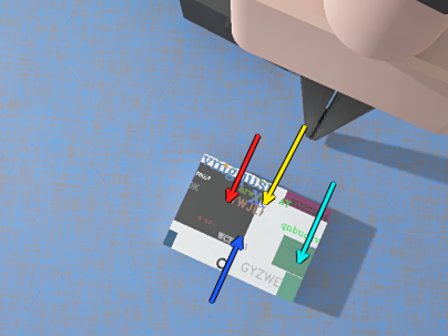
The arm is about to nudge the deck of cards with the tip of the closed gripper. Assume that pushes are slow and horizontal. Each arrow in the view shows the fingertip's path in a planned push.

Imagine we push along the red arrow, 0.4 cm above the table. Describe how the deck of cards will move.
It slides, and turns counterclockwise by about 15° (seen from above).
